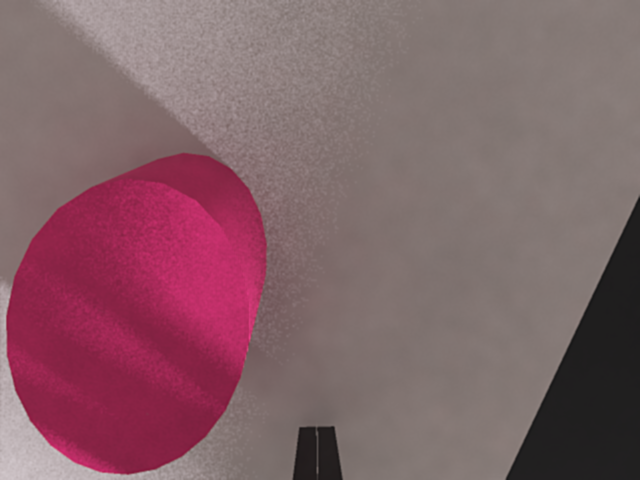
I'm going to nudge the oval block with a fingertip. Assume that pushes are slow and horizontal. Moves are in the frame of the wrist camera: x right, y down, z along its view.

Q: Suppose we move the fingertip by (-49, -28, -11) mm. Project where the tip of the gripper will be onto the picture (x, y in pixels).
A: (169, 368)

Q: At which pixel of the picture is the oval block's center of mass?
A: (156, 307)

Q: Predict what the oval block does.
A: It slides, and turns clockwise by about 30° (seen from above).

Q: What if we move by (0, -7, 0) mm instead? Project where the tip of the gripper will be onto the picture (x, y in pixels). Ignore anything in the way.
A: (317, 417)
